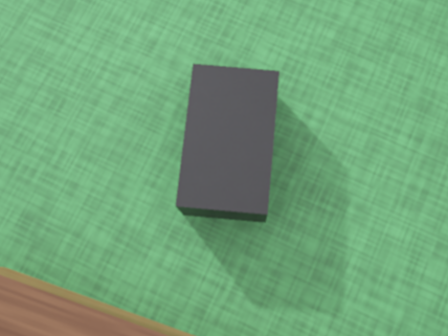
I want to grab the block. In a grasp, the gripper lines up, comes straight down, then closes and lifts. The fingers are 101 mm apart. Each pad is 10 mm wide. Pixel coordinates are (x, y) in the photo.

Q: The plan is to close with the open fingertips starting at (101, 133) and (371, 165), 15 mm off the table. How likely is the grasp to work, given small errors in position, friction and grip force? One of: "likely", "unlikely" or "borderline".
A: likely
